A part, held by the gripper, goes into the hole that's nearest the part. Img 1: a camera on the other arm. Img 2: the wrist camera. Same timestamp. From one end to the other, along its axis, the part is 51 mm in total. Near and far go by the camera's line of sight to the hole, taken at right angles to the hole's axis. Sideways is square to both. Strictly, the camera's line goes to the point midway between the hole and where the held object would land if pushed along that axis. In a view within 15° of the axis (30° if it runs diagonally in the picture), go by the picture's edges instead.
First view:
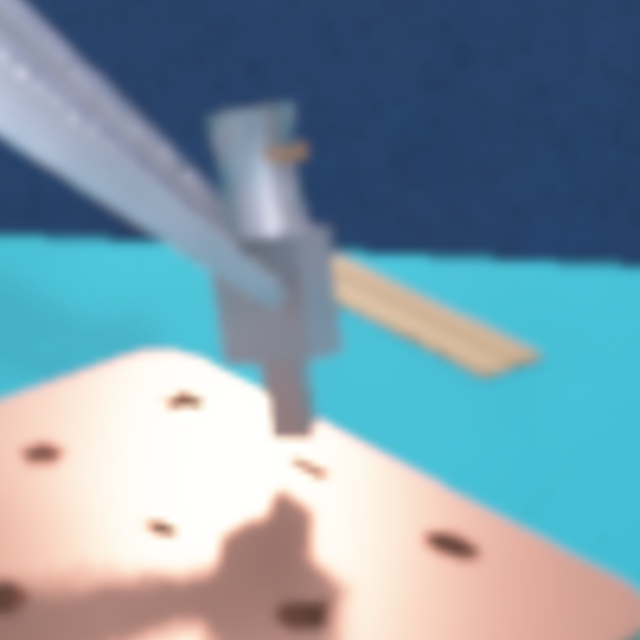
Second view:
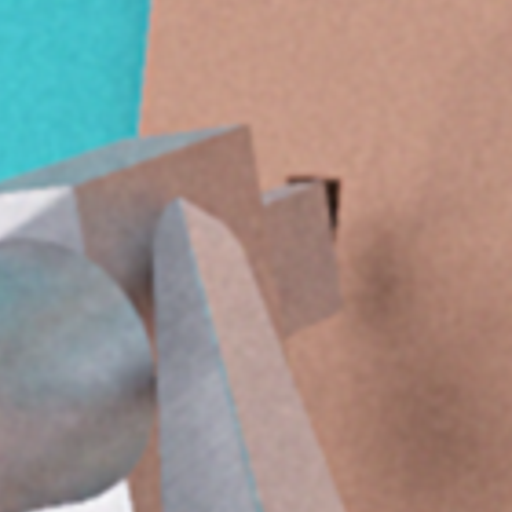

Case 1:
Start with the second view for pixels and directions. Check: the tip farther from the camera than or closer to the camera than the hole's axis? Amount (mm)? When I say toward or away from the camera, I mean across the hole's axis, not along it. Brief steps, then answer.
The second view: tip at (313, 246), hole at (306, 245)
The first view: tip at (294, 440), hole at (308, 467)
Let g be the gap along the axis, d the offset away from the second view's camera, and s the offset downward in the second view
s ≈ -0.1 mm
In the second view it looks -0.5 mm out along the axis: 0.37 g + 0.93 d = -0.5
In the first view it looks 4.3 mm out along the axis: 0.88 g + 0.21 d + 0.43 s = 4.3
Solving: g = 5.6 mm, d = -2.8 mm
Answer: 2.8 mm closer

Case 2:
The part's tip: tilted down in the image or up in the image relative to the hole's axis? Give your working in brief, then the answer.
Tip at (313, 246)
30 mm back along its center line: (64, 361)
If it were straight, that would be at (108, 159)
The difference has a component of 204.5 px down in the image
At about 19.78 px/mm, that's 204.5 / 19.78 = 10.3 mm
Its tail end leans asin(10.3 / 30) = 20° that way, so its tip points up in the image
Answer: Up

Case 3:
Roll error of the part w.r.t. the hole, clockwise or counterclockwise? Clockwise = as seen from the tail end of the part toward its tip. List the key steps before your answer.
Across its tip, its midline runs from (303, 182) to (324, 310)
Matched to the hole, that would run from (311, 181) to (316, 310)
So it's rolled about 8° counterclockwise
Answer: Counterclockwise

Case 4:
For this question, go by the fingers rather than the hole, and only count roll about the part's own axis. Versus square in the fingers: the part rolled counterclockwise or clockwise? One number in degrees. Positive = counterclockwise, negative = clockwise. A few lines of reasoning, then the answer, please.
Across its tip, its midline runs from (303, 182) to (324, 310)
Square in the fingers, that would run from (276, 193) to (351, 299)
So it's rolled about 29° clockwise
Answer: -29
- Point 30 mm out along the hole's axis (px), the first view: (317, 294)
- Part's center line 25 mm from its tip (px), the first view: (272, 283)
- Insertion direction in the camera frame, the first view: [-0.01, 0.83, 0.56]
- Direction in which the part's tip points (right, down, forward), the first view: [0.15, 0.95, 0.28]
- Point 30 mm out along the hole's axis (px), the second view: (108, 161)
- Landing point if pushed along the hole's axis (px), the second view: (344, 259)
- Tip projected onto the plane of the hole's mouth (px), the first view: (292, 470)
